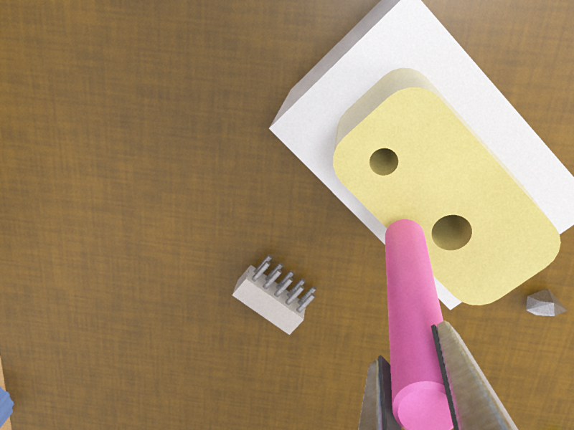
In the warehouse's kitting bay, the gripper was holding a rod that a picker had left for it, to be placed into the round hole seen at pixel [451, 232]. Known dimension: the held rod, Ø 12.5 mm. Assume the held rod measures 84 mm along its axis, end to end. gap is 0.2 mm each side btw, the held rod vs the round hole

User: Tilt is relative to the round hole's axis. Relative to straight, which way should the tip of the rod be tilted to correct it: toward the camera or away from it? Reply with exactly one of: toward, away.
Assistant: toward
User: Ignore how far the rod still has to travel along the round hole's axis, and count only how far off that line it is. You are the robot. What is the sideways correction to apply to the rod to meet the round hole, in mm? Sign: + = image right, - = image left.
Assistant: +14.7 mm
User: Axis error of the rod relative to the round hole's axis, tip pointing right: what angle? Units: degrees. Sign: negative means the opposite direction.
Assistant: +0.8
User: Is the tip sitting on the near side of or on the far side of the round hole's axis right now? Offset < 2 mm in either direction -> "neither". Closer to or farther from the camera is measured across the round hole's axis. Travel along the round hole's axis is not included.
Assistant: near side
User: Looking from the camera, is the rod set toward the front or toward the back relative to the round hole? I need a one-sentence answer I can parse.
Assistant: It is set toward the front.
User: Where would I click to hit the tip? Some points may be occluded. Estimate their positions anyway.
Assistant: x=404, y=236
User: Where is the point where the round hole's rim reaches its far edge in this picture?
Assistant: x=456, y=249
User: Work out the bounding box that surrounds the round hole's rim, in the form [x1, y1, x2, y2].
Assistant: [431, 214, 472, 250]
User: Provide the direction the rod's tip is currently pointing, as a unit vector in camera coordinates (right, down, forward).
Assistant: [0.14, -0.35, 0.93]
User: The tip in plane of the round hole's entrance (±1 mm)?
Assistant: no
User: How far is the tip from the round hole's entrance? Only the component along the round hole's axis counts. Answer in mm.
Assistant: 4.8 mm
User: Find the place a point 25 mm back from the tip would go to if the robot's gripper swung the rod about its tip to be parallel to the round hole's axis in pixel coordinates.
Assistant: x=411, y=274
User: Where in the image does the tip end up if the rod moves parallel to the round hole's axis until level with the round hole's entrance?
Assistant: x=403, y=229
